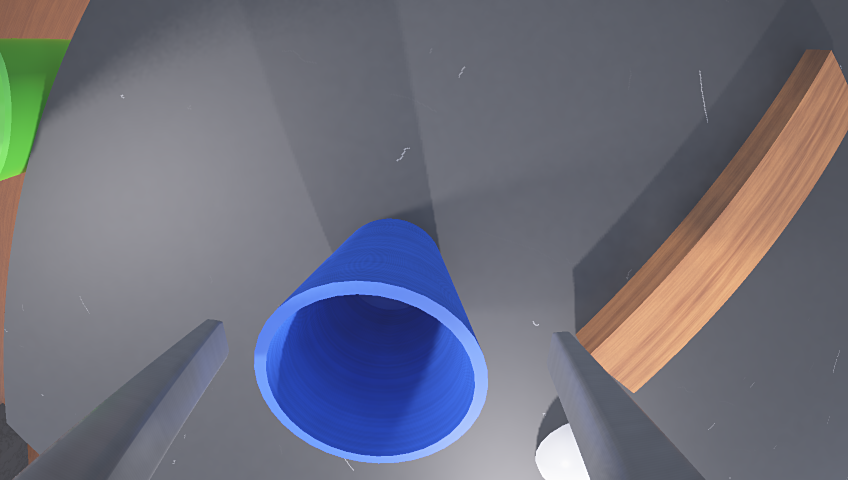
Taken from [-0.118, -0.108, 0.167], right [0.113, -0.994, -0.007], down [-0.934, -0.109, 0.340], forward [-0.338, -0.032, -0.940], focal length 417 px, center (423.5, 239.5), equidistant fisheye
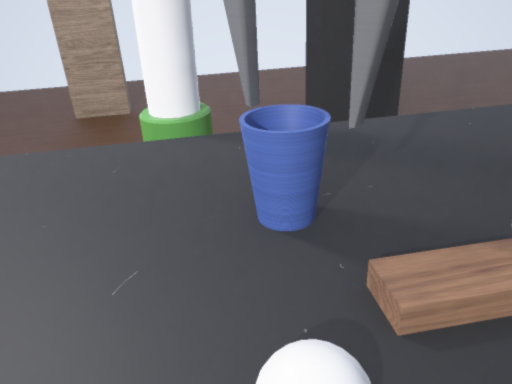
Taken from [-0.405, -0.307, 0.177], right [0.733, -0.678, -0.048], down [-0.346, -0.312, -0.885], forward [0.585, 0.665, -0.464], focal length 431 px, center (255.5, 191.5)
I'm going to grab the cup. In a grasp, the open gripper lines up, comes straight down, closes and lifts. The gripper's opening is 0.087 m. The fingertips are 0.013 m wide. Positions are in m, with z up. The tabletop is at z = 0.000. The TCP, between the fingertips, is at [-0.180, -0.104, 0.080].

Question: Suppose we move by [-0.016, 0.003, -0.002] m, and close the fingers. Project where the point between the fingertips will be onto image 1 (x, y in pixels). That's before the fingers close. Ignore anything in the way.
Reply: [368, 387]

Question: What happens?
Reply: It's held firmly, and lifts cleanly.

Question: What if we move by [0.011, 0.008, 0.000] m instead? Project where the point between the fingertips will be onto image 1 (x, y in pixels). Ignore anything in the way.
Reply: [352, 306]

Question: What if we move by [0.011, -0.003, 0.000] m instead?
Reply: [395, 310]

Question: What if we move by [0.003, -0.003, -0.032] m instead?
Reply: [400, 284]

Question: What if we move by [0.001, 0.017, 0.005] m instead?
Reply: [313, 348]

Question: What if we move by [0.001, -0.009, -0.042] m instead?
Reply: [420, 279]

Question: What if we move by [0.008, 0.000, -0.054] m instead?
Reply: [398, 245]
